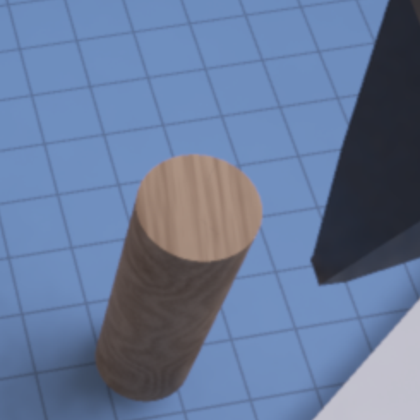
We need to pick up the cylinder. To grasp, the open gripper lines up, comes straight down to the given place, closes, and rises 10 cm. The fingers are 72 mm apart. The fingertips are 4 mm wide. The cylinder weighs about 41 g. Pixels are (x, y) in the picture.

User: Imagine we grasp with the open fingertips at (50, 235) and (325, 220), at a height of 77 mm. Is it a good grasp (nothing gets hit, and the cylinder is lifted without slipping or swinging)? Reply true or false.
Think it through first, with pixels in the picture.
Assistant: Way in: clear.
The fingers overlap it by 11 mm from their tips.
Width at the pads: 30 mm
Once gripped, the pads press on it head-on.
Weight: about 41 g
Center of mass: (167, 292), 1 mm horizontally from the middle of where it's gripped
The pads can hold that.
Answer: true
